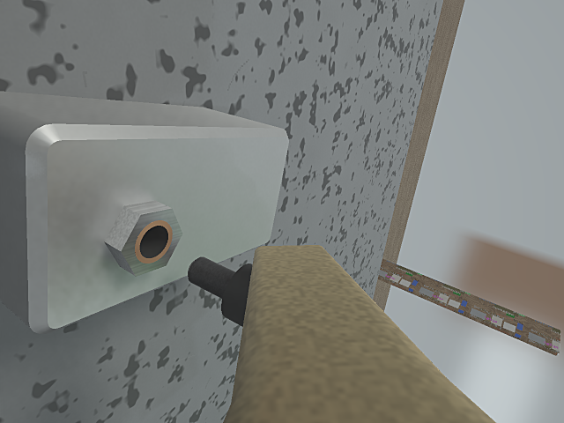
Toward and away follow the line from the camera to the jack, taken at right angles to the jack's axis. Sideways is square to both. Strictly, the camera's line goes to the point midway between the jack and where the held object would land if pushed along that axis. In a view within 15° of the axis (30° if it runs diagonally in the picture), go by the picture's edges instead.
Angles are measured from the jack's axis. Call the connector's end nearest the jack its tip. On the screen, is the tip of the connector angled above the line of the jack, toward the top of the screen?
No
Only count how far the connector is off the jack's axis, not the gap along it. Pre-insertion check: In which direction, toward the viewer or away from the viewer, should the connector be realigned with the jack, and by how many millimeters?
Toward the viewer, 11 mm
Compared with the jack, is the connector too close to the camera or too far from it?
Too far
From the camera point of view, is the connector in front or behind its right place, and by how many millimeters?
Behind, 11 mm
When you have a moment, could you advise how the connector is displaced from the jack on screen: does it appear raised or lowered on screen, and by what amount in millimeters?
Lowered, 1 mm
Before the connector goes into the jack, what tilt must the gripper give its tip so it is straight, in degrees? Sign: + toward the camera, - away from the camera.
-2.9°
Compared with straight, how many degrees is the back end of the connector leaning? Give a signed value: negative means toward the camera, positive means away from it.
+2.9°
